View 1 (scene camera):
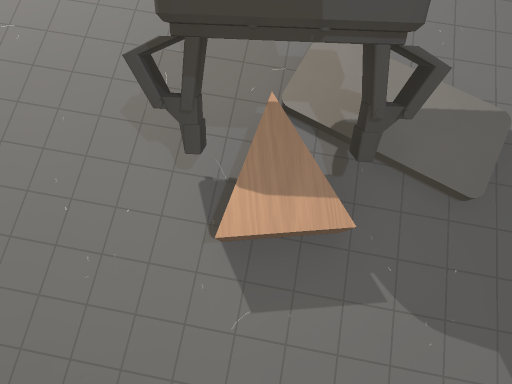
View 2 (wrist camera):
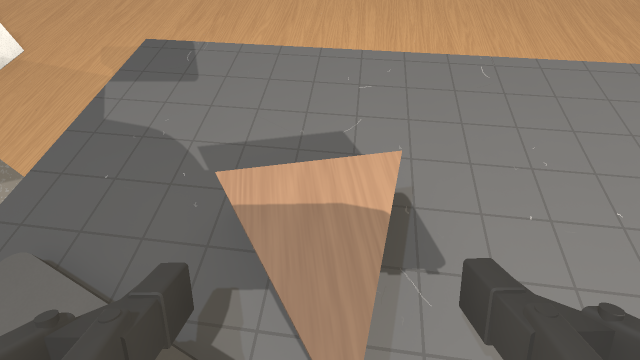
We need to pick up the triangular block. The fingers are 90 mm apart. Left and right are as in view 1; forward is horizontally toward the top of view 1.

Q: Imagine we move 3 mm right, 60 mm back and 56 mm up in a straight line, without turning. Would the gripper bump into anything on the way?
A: No.
